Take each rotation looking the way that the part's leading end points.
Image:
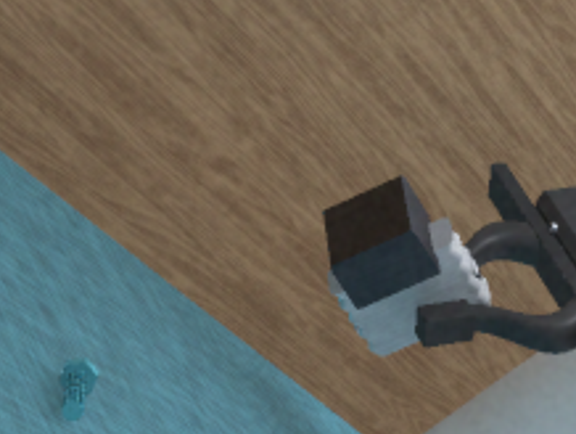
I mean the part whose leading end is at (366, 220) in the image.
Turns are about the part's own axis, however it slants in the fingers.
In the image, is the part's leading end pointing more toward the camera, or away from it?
toward
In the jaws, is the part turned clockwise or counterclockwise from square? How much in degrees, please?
counterclockwise, 12°
